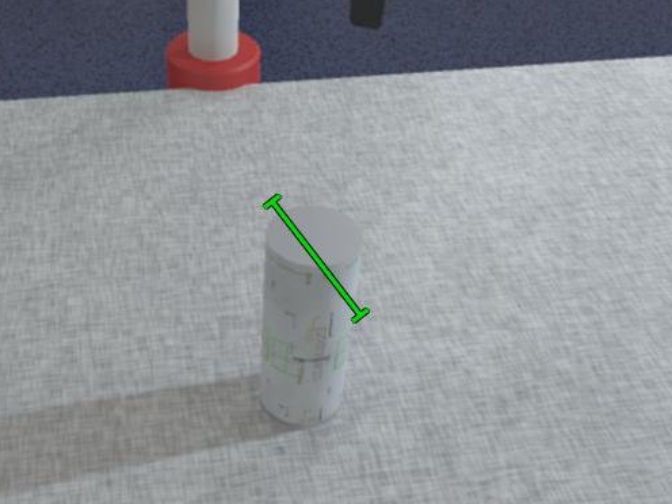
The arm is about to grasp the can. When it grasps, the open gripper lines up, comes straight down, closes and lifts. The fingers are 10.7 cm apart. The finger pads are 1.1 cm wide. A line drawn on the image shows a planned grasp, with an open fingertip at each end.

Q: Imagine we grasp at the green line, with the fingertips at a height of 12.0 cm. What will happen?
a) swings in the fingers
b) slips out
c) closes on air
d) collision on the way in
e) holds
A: e
